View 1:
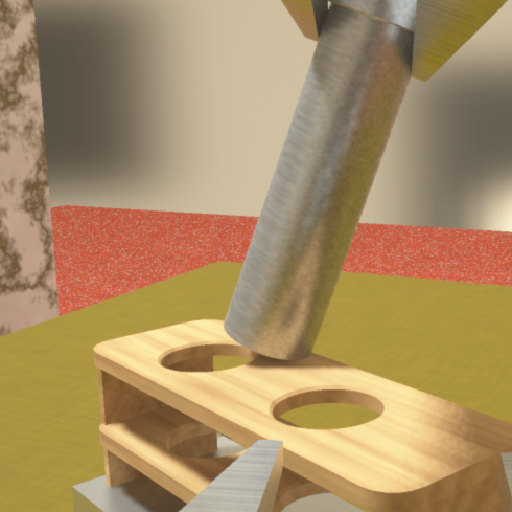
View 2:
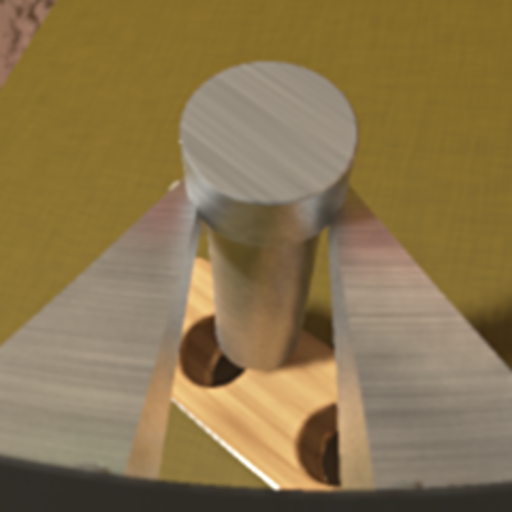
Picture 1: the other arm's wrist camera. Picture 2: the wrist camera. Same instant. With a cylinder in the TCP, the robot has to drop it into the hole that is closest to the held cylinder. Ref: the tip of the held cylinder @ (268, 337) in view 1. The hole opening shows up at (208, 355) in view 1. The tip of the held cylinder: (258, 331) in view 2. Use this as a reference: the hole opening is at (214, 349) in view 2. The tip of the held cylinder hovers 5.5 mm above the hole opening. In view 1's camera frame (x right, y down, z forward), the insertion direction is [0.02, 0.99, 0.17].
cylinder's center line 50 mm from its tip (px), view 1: (317, 194)
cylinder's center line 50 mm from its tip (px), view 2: (261, 275)
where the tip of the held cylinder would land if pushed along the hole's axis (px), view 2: (263, 336)

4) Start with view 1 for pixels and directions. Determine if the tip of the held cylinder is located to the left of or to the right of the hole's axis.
right

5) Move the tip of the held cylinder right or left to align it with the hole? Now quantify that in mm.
left, 19.3 mm

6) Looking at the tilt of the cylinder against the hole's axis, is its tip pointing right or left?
left
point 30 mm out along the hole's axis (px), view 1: (203, 264)
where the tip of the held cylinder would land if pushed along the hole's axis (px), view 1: (268, 353)
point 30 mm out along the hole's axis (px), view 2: (180, 321)
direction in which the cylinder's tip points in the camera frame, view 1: [-0.34, 0.92, 0.22]

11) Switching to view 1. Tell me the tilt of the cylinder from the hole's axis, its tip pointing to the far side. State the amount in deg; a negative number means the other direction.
7

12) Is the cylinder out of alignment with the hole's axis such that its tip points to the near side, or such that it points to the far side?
far side

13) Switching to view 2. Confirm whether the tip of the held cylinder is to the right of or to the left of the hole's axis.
right

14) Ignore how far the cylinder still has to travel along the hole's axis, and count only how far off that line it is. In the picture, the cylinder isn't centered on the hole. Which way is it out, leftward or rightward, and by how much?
Rightward, 19.2 mm
